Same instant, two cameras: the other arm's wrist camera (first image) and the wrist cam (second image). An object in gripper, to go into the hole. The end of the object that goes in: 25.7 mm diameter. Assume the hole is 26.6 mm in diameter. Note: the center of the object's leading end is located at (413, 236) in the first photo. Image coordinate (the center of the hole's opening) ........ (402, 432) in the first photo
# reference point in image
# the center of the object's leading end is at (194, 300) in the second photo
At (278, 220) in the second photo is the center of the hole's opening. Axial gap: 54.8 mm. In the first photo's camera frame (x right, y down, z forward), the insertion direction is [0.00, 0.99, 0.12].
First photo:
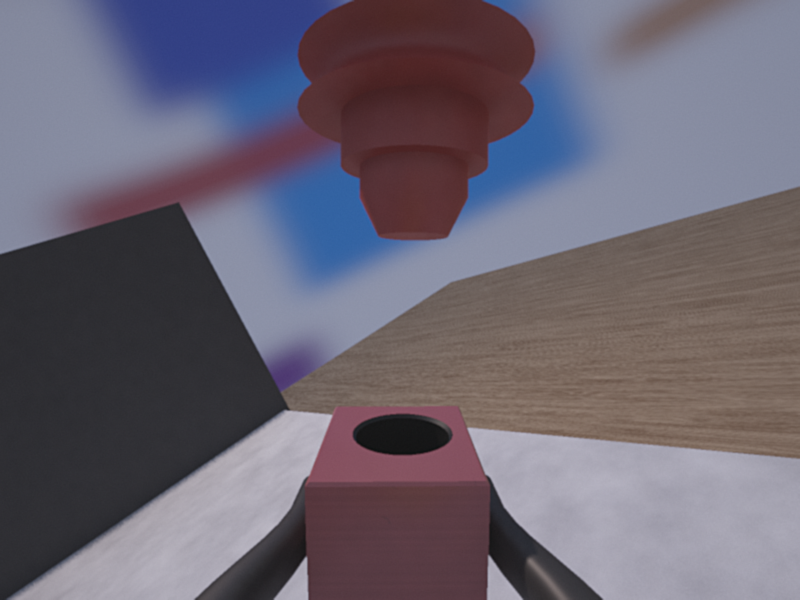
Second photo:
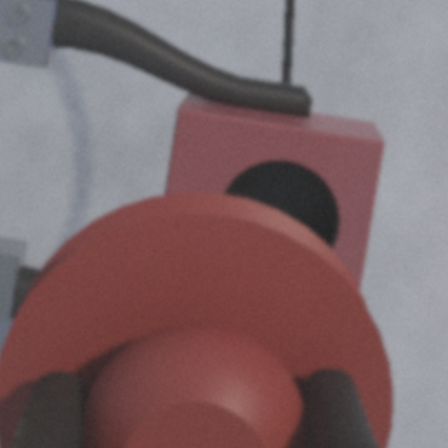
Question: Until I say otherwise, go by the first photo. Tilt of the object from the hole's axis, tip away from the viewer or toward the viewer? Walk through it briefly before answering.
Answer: If it were straight, the object would be seen about 91° from end-on
It's seen about 97° from end-on
Its tail end leans 97 - 91 = 6° away from the viewer, so its tip points toward the viewer
Final answer: toward

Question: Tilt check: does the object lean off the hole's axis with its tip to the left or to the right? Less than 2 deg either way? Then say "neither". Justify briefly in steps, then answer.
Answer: Tip at (413, 236)
30 mm back along its center line: (414, 109)
If it were straight, that would be at (413, 104)
The difference has a component of 1.6 px to the right
At about 4.3 px/mm, that's 1.6 / 4.3 = 0.4 mm
Its tail end leans asin(0.4 / 30) = 1° that way, so its tip points to the left
Final answer: neither

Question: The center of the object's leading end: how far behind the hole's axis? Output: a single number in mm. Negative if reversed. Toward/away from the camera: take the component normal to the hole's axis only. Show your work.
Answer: The first photo: tip at (413, 236), hole at (402, 432)
The second photo: tip at (194, 300), hole at (278, 220)
Let g be the gap along the axis, d the offset away from the first photo's camera, and s the offset to the right in the first photo
s ≈ 2.8 mm
In the first photo it looks 44.5 mm out along the axis: 0.92 g + 0.4 d = 44.5
In the second photo it looks -14.7 mm across the axis (right is positive): 0.99 d - 0.17 s = -14.7
Solving: g = 54.6 mm, d = -14.4 mm
Final answer: -14.4
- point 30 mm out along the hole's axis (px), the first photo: (402, 328)
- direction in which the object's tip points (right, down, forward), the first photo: [-0.01, 1.00, 0.03]
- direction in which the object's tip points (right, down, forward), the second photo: [-0.03, -0.07, 1.00]
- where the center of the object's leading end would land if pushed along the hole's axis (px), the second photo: (215, 219)
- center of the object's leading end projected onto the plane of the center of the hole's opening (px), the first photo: (412, 456)

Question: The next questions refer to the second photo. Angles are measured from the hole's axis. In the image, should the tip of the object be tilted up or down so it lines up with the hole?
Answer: down

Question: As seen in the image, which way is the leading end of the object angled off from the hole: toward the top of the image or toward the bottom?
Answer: top
